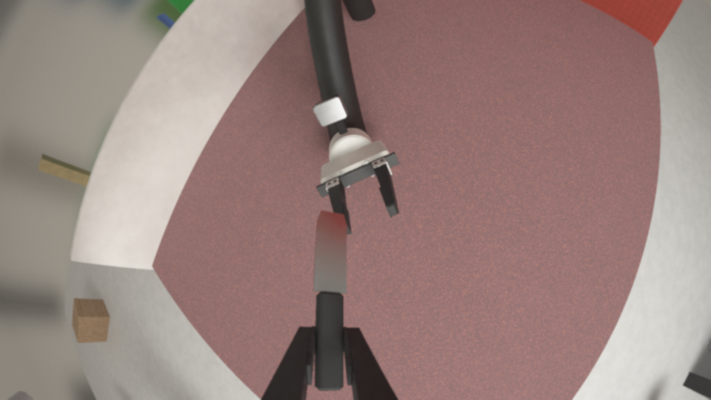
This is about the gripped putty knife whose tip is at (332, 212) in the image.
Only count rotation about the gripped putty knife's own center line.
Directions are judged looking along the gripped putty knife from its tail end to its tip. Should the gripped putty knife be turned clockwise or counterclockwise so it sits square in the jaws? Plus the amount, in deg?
Counterclockwise, 19 deg
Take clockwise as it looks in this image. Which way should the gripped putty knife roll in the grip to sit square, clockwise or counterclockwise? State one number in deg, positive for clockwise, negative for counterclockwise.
-19
